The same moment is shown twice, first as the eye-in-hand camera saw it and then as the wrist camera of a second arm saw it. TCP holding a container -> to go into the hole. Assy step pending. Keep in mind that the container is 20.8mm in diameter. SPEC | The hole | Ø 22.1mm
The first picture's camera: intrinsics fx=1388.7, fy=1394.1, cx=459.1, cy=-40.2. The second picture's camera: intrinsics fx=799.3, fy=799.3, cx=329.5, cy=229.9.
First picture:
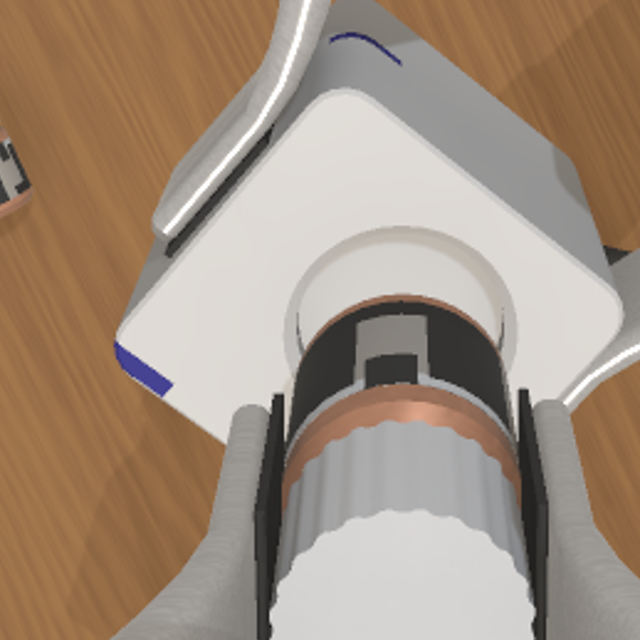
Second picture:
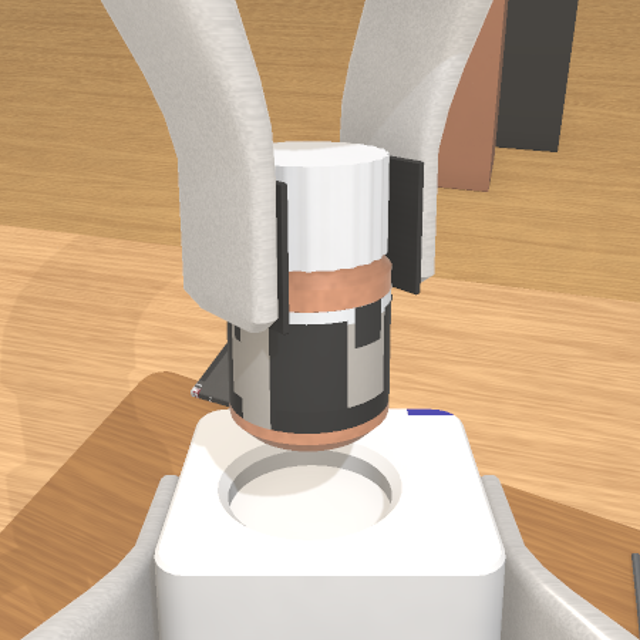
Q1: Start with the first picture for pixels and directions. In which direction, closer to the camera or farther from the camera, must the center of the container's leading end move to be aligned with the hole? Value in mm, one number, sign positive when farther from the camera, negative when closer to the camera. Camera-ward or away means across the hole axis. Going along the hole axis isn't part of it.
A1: 0.0
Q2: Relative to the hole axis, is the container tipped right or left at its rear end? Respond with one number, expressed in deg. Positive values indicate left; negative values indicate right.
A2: 0
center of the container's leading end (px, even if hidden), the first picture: [401, 382]
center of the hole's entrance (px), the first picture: [401, 335]
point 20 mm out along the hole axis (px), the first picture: [401, 441]
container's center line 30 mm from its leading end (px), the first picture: [402, 580]
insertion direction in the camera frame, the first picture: [-0.04, -0.22, 0.98]
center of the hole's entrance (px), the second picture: [310, 482]
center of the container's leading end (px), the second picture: [309, 418]
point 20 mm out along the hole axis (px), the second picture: [309, 344]
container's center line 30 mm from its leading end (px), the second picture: [308, 196]
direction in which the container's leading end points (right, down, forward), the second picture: [0.00, 0.97, 0.25]
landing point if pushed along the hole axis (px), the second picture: [310, 482]
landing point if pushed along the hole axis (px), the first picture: [401, 335]
